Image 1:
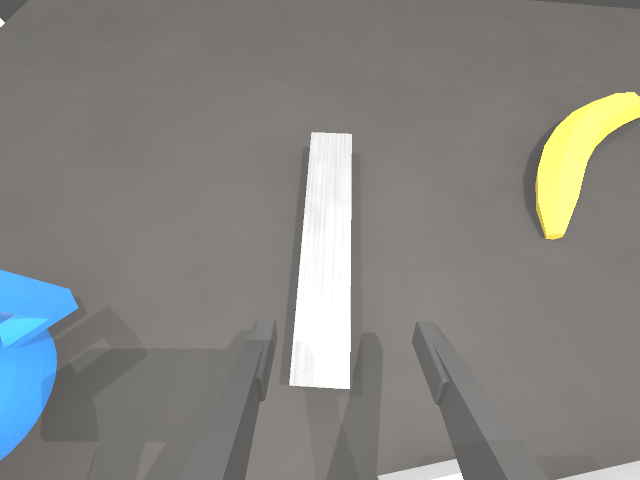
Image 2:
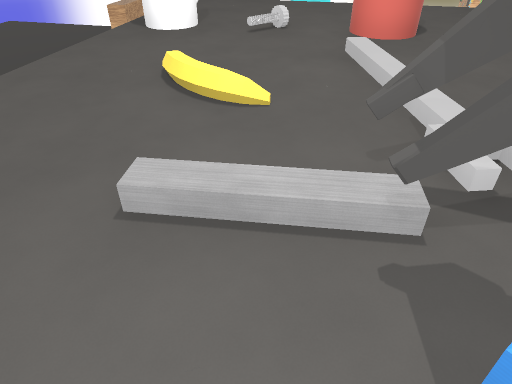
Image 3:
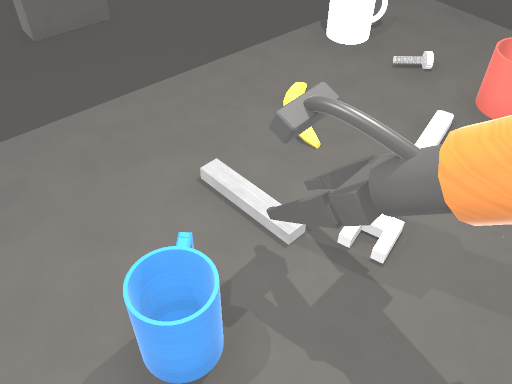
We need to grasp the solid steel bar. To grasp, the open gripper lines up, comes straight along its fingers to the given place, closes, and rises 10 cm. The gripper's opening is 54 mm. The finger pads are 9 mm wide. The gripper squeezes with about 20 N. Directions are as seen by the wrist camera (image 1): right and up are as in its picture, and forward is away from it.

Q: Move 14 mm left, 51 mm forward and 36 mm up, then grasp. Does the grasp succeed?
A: Yes.

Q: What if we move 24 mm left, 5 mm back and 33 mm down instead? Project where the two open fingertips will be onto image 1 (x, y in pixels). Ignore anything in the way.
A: [210, 420] and [354, 423]

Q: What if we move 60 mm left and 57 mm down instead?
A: [125, 473] and [262, 476]
